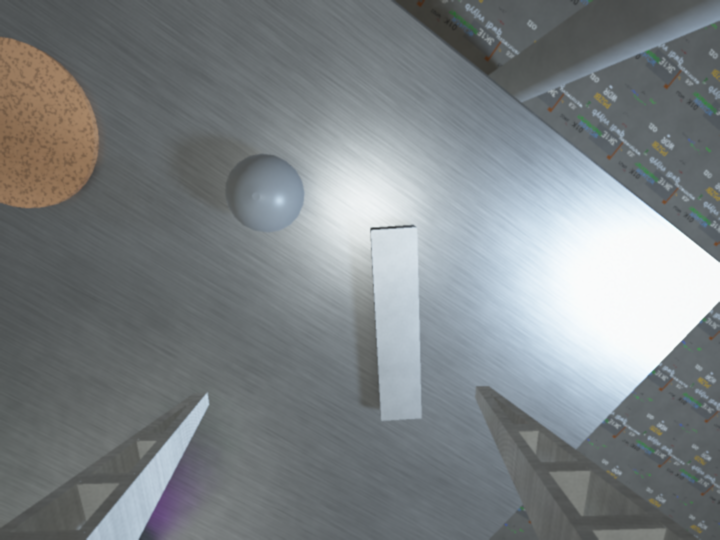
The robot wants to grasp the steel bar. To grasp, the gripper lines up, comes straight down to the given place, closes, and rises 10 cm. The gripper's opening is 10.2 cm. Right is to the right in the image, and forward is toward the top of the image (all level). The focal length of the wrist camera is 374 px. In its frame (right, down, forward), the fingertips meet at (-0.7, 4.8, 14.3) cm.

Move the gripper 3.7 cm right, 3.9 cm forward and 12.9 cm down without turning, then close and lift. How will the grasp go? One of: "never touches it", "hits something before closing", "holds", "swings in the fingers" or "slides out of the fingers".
swings in the fingers

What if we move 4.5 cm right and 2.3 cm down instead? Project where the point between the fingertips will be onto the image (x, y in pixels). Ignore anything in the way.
(445, 364)

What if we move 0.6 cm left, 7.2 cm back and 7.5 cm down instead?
(338, 428)

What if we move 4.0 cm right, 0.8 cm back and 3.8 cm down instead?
(426, 362)

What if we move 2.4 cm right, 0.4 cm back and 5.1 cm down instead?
(391, 345)
